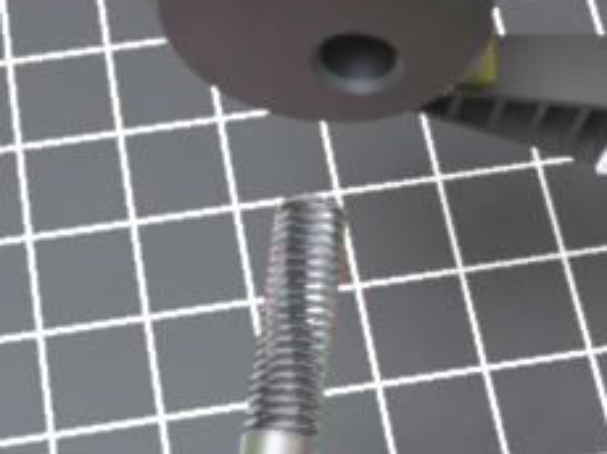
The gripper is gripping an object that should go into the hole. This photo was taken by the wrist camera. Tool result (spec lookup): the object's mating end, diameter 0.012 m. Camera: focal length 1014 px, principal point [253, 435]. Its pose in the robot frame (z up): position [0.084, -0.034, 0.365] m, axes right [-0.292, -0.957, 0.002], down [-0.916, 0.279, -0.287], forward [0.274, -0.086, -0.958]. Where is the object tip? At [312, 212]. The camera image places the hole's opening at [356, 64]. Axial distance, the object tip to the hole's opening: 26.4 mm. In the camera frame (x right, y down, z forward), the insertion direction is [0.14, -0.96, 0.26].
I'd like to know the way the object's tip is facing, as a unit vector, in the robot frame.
[0.91, -0.42, -0.02]

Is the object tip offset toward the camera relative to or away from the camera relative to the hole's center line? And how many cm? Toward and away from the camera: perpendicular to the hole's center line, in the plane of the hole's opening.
Away, 0.25 cm

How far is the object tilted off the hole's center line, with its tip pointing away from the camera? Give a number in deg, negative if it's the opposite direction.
3

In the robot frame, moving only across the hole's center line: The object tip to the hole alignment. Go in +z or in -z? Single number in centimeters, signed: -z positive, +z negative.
-0.25

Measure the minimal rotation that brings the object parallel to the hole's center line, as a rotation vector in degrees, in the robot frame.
[-1, -2, 0]
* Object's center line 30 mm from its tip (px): [288, 384]
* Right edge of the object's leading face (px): [347, 216]
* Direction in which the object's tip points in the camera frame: [0.14, -0.94, 0.30]
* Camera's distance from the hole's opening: 18.0 cm
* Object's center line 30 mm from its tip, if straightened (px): [287, 387]
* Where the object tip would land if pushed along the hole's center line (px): [332, 71]
